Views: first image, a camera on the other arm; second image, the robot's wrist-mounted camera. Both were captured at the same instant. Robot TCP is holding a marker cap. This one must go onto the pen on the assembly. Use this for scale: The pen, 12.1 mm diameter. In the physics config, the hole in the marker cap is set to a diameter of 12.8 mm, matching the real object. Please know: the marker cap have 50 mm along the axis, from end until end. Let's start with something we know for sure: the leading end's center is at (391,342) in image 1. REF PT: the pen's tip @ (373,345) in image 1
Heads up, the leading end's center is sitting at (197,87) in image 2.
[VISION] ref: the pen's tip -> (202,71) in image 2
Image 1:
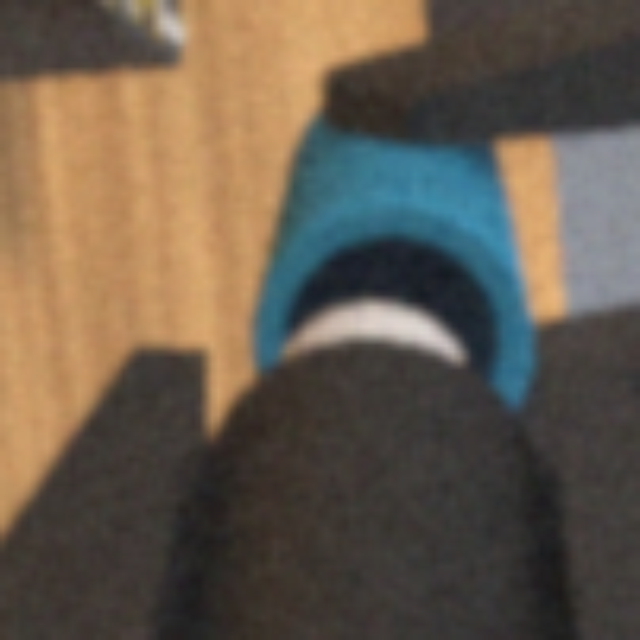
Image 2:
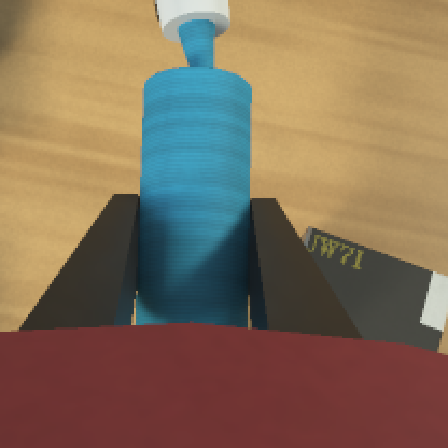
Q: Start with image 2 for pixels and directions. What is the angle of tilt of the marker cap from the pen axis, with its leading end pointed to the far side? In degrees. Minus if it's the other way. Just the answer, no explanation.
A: 1
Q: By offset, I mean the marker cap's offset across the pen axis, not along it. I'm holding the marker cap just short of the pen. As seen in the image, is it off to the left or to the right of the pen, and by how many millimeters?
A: To the left, 1.0 mm
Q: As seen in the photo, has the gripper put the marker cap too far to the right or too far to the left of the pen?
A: It has put it too far to the left.
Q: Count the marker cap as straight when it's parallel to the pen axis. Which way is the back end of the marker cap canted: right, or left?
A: It's canted left.
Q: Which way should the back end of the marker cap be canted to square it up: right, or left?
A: It should be canted right.
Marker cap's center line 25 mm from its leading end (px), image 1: (393,252)
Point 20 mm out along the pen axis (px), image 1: (376,221)
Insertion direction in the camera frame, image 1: [-0.01, 0.47, -0.88]
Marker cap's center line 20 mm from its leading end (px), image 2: (194,213)
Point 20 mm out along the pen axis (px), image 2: (219,194)
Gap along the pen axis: 3.0 mm
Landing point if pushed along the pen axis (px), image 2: (195,69)
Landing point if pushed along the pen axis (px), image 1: (391,363)
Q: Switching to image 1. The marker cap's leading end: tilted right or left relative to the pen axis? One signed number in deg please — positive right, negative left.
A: 0
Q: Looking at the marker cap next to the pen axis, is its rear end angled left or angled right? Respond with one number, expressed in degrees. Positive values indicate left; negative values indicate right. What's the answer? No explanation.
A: 0
